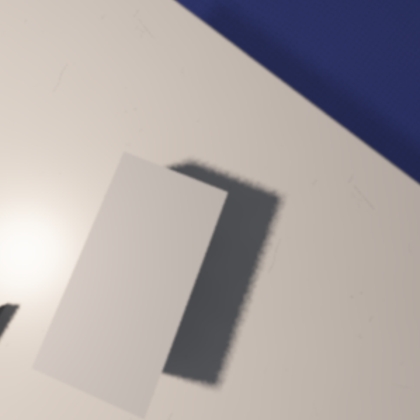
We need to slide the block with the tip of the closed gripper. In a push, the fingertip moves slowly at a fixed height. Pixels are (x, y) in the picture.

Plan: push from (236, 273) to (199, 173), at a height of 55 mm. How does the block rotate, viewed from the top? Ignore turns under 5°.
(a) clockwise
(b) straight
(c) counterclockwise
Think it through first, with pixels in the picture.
In the picture, it goes mostly up.
The center of mass is at (137, 271).
The push's line passes right of the center of mass.
Pushing up, right of the center of mass, turns it counterclockwise.
Answer: c
